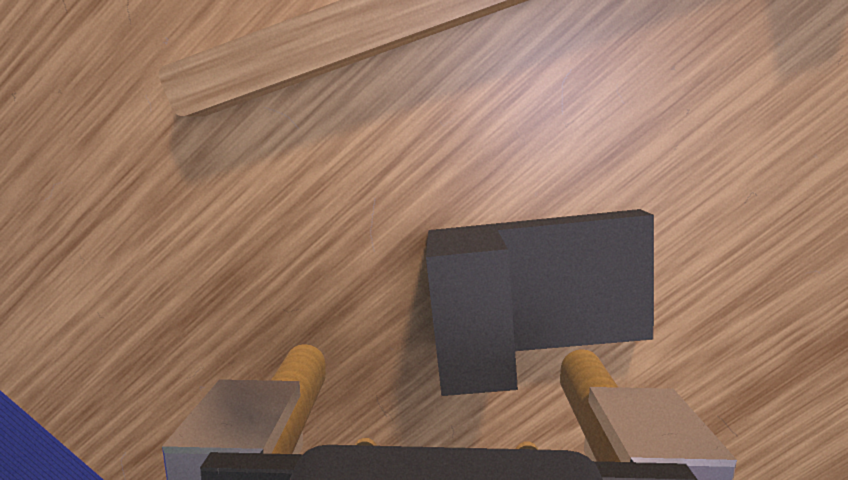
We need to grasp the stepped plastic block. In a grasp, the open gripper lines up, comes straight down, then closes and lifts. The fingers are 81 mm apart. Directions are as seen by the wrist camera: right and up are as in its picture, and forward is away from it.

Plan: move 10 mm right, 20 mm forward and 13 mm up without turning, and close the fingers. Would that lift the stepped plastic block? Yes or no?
Yes

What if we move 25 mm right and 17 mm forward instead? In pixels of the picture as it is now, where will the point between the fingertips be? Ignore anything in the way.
[505, 355]

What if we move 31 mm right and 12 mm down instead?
[531, 402]

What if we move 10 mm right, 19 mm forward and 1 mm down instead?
[465, 357]

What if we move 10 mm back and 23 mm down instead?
[443, 444]
